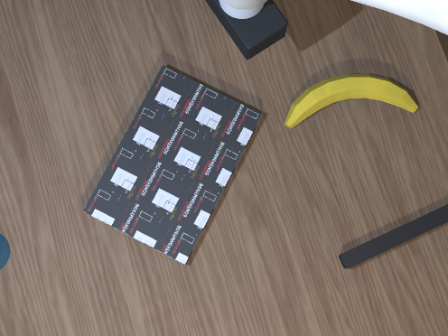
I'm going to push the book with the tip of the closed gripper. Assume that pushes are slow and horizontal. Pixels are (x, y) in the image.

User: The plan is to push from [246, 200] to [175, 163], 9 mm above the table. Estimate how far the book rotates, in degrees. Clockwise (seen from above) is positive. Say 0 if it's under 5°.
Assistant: 0
